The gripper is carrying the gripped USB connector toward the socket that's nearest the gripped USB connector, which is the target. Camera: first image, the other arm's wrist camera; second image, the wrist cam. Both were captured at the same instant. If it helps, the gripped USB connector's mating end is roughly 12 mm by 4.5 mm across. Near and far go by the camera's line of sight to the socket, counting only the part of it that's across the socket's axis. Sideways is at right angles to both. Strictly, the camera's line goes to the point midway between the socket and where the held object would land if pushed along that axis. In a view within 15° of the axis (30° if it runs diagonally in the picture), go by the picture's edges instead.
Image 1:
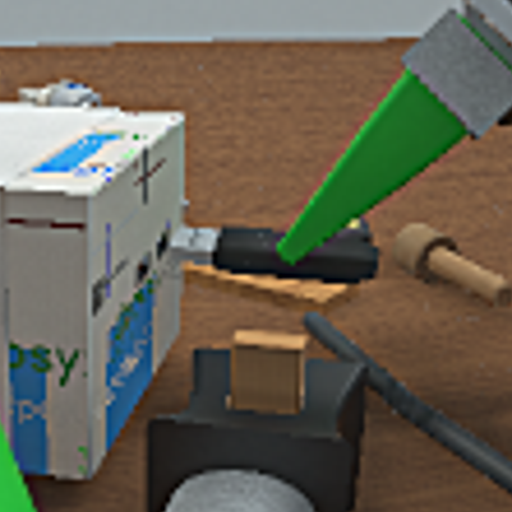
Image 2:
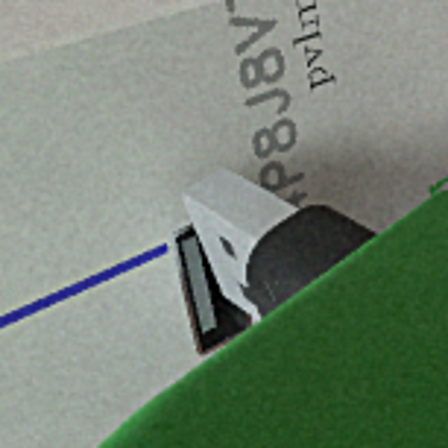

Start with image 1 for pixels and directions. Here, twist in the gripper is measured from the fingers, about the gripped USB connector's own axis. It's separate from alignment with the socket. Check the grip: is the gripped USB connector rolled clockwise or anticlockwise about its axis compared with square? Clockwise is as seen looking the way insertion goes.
Anticlockwise

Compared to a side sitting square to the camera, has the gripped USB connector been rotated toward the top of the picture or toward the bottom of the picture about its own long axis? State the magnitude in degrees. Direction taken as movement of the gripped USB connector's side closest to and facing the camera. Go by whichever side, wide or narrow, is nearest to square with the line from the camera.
Can't tell exactly from this view: somewhere between 4° up and 42° down. I'd look again from closer, or from another side.

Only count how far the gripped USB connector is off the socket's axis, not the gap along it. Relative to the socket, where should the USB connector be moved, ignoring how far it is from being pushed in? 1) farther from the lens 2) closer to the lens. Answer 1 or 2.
2

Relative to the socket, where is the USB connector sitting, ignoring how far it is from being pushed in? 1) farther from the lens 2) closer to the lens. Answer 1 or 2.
1

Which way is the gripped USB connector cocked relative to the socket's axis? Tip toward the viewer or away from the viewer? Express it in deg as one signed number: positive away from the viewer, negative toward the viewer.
+3

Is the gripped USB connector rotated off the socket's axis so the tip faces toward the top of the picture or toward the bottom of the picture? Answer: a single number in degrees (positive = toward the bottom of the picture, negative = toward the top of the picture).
-1

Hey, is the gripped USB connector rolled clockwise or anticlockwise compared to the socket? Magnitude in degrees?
Anticlockwise, 10°

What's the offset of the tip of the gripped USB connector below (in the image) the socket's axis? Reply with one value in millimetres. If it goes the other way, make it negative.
-0.4
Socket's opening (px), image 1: (162, 244)
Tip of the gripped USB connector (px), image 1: (173, 243)
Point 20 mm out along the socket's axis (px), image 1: (240, 250)
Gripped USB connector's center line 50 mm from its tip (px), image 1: (367, 262)
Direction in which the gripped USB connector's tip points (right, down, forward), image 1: [-0.94, -0.08, 0.33]
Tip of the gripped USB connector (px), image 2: (223, 231)
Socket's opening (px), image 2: (213, 283)
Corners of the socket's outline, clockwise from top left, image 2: (174, 236), (224, 213), (248, 327), (201, 352)
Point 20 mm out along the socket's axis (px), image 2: (347, 371)
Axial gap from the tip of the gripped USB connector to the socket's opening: 1.7 mm
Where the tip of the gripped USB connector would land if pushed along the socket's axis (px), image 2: (213, 225)
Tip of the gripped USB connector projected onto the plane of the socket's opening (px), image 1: (167, 243)
